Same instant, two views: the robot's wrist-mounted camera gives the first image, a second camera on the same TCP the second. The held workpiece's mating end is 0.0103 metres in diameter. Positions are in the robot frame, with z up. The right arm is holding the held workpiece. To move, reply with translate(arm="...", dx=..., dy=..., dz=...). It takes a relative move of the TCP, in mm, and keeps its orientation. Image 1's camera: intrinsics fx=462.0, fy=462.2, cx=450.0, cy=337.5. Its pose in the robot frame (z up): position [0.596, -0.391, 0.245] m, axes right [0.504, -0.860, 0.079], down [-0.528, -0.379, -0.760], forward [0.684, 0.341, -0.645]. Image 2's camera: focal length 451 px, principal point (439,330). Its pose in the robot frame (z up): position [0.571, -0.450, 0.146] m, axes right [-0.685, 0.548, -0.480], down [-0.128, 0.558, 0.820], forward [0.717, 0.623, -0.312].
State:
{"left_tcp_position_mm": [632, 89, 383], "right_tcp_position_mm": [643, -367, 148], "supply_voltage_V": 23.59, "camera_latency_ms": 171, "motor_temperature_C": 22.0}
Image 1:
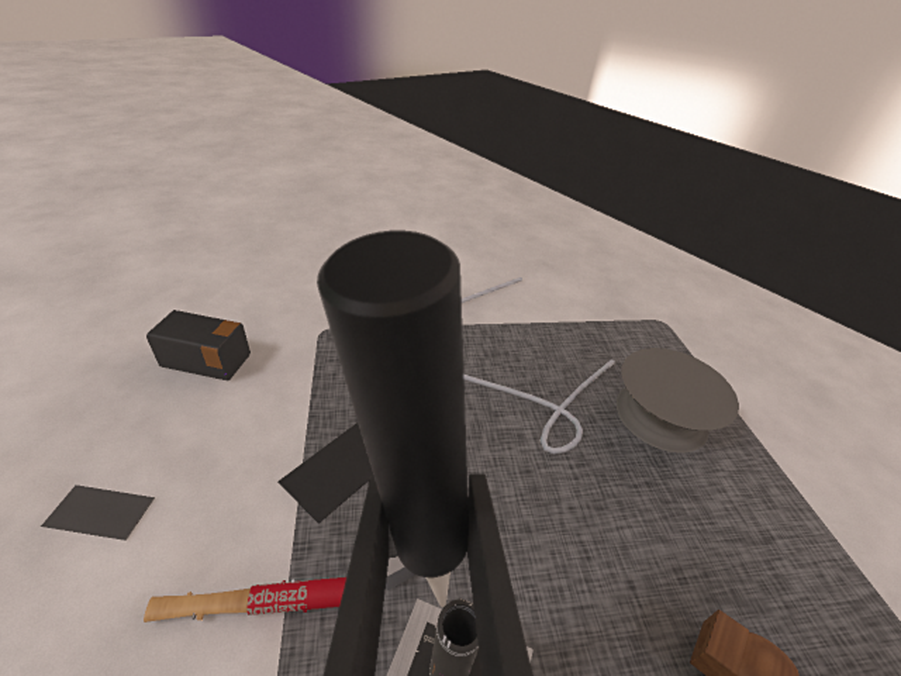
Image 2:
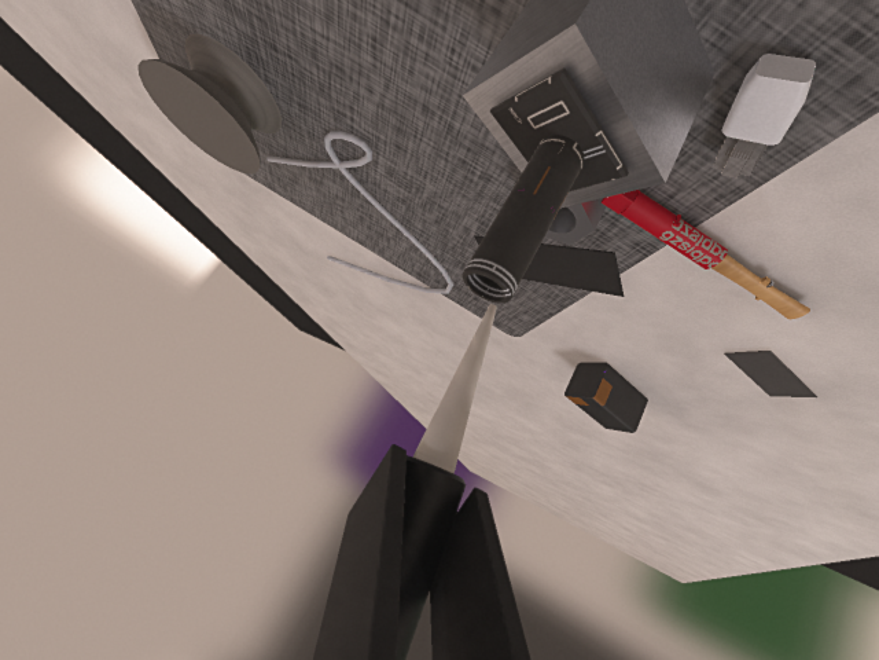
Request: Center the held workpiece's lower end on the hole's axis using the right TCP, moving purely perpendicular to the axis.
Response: translate(arm="right", dx=-2, dy=-7, dz=0)

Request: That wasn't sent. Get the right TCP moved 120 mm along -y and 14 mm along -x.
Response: translate(arm="right", dx=-14, dy=-120, dz=0)
